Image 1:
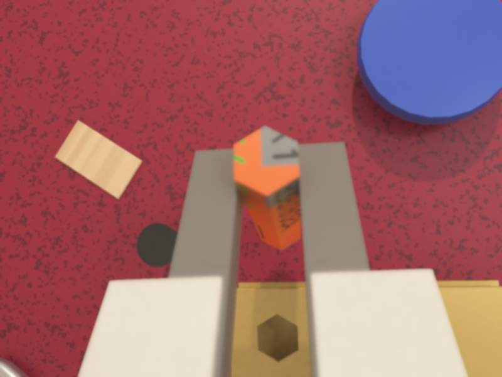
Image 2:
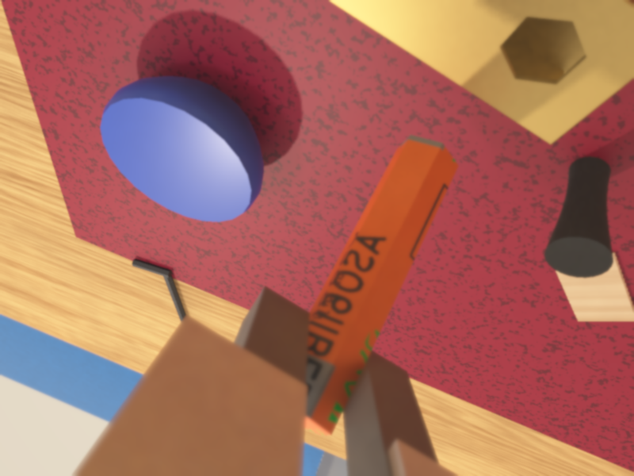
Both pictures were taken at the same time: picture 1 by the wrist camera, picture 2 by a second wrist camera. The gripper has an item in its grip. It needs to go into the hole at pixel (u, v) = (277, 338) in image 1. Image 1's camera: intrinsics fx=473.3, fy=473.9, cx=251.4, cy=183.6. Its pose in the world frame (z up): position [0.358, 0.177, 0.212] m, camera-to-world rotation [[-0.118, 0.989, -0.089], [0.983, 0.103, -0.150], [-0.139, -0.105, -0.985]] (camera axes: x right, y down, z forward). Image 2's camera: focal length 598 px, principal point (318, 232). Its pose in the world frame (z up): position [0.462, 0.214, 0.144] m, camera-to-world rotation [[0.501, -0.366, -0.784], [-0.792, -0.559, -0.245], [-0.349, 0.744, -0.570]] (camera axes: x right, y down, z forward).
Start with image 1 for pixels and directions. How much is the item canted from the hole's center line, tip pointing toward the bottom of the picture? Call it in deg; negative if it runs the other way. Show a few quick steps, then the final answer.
Tip at (280, 228)
50 mm back along its center line: (272, 191)
If it were straight, that would be at (266, 226)
The difference has a component of 34.4 px toward the top of the picture
At about 3.46 px/mm, that's 34.4 / 3.46 = 9.9 mm
Its back end leans asin(9.9 / 50) = 11° that way, so its tip points toward the bottom of the picture
Answer: 11
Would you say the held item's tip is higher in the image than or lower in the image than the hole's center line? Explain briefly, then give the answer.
Tip at (280, 228), hole at (277, 338)
Gap along the axis ≈ 1.9 mm
Pushed straight in, it lands at (281, 228)
Its miss has a component of 109.6 px toward the top of the picture
Scale that way ≈ 2.6 px/mm
Offset = 109.6 / 2.6 = 42.2 mm
Answer: Higher
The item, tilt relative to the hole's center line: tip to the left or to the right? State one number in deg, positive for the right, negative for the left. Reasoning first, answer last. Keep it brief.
Tip at (280, 228)
50 mm back along its center line: (272, 191)
If it were straight, that would be at (266, 226)
The difference has a component of 5.8 px to the right
At about 3.44 px/mm, that's 5.8 / 3.44 = 1.7 mm
Its back end leans asin(1.7 / 50) = 2° that way, so its tip points to the left
Answer: -2
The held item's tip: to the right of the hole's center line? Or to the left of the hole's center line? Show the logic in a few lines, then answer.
Tip at (280, 228), hole at (277, 338)
Gap along the axis ≈ 1.9 mm
Pushed straight in, it lands at (281, 228)
Its miss has a component of 4.0 px to the right
Scale that way ≈ 2.55 px/mm
Offset = 4.0 / 2.55 = 1.6 mm
Answer: Right
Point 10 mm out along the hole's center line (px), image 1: (275, 343)
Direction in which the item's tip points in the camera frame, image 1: [0.10, 0.30, 0.95]
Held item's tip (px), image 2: (427, 157)
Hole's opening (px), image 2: (542, 51)
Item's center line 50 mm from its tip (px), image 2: (348, 314)
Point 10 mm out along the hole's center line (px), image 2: (535, 79)
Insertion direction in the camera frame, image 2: [0.35, -0.74, 0.57]
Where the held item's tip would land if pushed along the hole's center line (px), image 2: (428, 152)
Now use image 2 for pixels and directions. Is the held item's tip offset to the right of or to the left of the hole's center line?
Left
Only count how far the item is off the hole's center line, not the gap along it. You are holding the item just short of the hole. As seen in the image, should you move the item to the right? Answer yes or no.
Yes
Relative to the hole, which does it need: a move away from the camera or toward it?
toward
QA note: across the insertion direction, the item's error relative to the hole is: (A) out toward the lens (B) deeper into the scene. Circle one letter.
B
